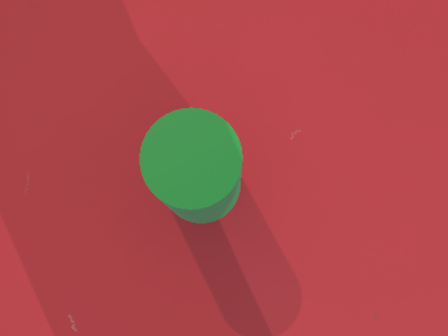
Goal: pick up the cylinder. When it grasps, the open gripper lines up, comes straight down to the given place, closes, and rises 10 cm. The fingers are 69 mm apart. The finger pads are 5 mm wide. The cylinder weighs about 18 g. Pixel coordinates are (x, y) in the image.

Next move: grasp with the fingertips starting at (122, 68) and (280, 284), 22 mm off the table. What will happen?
It's held firmly, and lifts cleanly.
